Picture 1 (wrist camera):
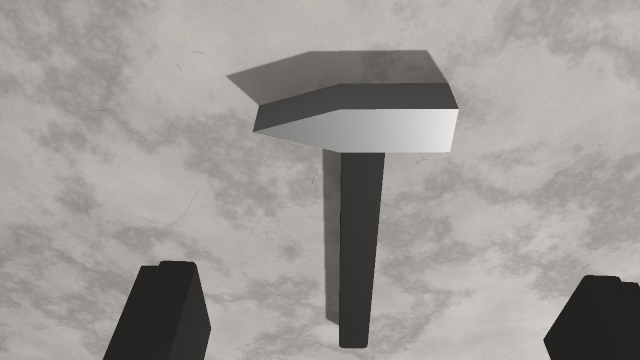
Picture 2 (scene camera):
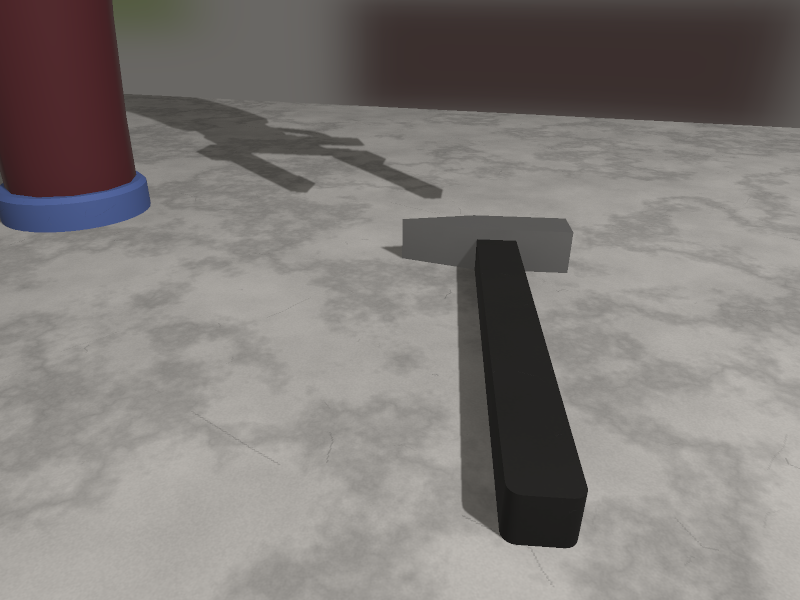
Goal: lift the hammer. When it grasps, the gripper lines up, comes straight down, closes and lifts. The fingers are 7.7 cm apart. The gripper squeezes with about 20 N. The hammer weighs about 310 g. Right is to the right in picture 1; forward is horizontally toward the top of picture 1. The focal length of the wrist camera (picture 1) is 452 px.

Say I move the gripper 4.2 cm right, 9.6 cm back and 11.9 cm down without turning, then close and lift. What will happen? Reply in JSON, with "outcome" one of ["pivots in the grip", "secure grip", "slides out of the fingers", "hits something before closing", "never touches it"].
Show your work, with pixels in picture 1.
Open fingertips: (355, 221) and (494, 225)
Their height above the table: 1.2 cm
Way in: a finger hits the hammer at (342, 241).
Answer: {"outcome": "hits something before closing"}

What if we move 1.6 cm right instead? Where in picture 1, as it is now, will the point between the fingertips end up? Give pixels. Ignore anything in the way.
(457, 304)
